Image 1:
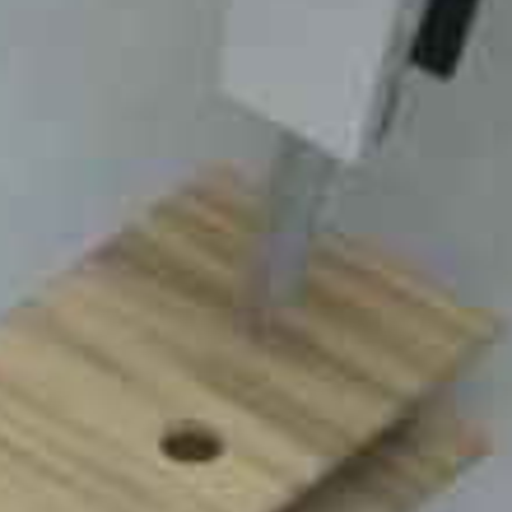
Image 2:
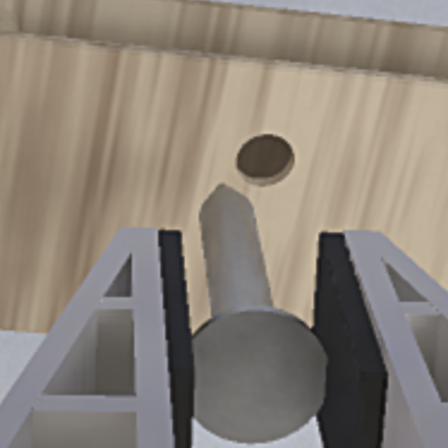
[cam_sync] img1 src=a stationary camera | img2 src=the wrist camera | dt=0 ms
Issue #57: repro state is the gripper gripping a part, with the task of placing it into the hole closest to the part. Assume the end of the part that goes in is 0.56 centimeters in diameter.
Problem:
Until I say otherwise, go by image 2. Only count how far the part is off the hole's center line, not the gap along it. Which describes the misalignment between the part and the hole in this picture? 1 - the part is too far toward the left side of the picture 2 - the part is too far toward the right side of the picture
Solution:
1
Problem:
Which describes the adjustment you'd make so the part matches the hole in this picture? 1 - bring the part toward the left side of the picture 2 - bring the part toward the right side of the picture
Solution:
2
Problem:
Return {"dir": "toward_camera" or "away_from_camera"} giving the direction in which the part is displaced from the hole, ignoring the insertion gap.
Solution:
{"dir": "toward_camera"}
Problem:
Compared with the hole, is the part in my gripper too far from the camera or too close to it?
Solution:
It's too close to the camera.
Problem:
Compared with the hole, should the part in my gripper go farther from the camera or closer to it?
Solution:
It should go farther from the camera.
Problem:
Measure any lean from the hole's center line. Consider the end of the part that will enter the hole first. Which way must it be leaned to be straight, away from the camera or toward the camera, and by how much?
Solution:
Toward the camera, 9°
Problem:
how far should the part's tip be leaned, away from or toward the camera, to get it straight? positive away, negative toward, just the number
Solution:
-9°
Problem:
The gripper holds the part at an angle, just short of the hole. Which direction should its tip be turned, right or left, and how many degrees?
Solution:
Left, 2 degrees
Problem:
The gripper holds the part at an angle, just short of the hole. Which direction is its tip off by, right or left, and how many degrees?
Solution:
Right, 2 degrees
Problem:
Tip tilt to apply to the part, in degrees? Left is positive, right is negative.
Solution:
+2°
